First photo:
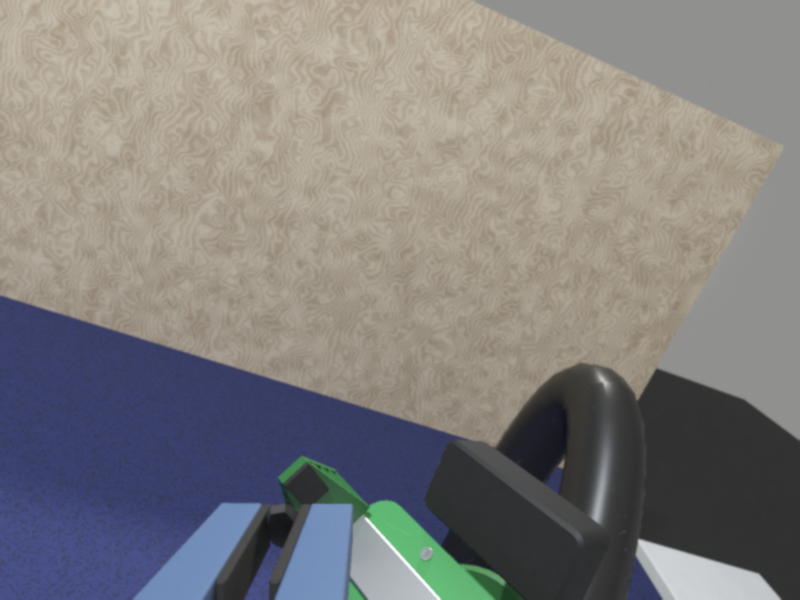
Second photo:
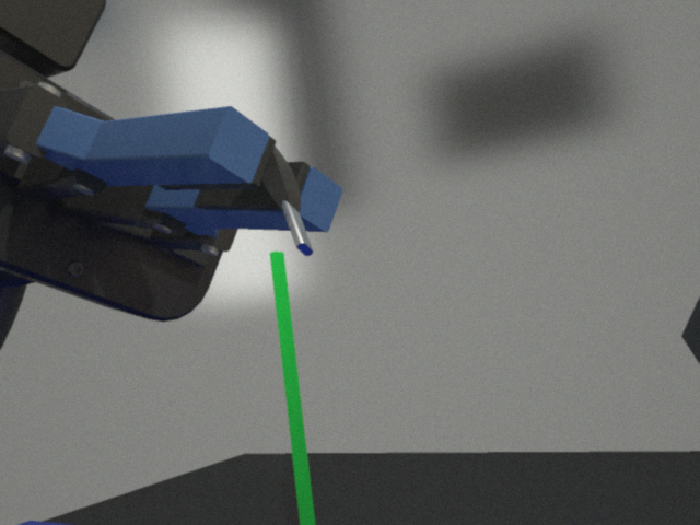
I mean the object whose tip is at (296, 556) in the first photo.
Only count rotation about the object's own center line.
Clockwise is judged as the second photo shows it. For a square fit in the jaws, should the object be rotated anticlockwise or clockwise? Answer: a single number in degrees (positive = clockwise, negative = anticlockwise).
-10.0
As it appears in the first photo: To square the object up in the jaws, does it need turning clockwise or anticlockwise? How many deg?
10.0 degrees clockwise
